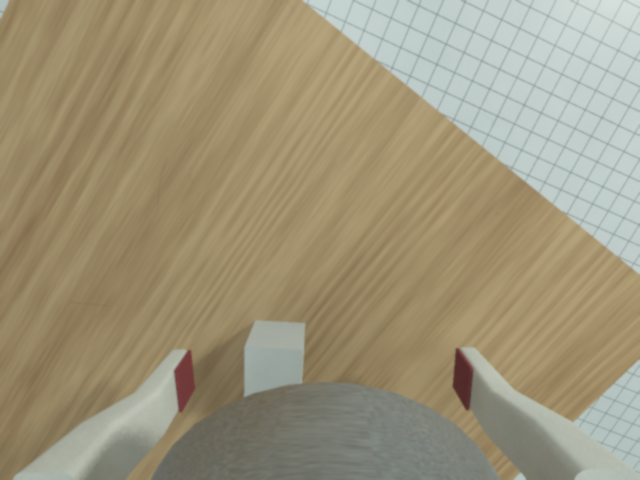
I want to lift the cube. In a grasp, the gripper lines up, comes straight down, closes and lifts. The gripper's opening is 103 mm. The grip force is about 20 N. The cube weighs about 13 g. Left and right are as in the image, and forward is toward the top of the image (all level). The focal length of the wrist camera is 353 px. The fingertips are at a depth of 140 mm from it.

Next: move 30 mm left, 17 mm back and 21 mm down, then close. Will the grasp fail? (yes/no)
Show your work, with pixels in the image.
Open fingertips: [148, 375] and [369, 374]
Their height above the table: 13 mm
Way in: clear.
The fingers overlap it by 12 mm from their tips.
Width at the pads: 25 mm
Once gripped, the pads press on it head-on.
Weight: about 13 g
Center of mass: [276, 358], 8 mm horizontally from the middle of where it's gripped
The pads can hold that.
Answer: no
